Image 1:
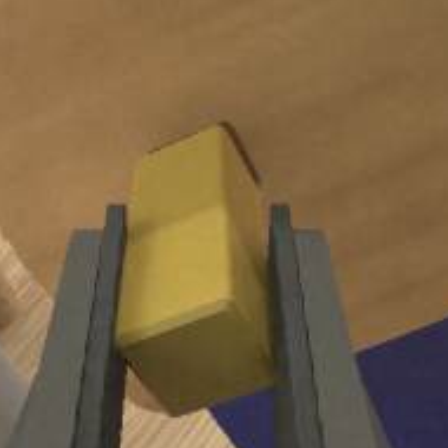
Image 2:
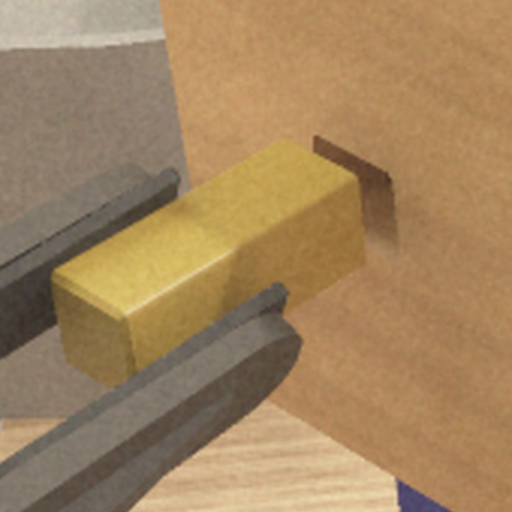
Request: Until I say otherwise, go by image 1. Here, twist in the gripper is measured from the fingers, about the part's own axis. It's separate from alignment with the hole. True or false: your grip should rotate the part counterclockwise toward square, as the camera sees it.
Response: False
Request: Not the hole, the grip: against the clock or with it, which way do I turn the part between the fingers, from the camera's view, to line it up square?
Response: with
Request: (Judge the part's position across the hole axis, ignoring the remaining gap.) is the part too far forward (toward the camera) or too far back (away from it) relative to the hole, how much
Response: too far forward, 1.8 mm
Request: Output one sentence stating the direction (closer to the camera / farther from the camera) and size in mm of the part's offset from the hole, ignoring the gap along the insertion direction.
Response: The part is 1.8 mm closer to the camera.
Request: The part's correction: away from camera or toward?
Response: Away from the camera.
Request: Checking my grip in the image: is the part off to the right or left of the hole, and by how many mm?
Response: Left, 0.7 mm
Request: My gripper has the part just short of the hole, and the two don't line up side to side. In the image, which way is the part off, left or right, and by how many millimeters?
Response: Left, 0.7 mm
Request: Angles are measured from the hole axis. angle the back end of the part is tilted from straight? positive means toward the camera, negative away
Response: +2°
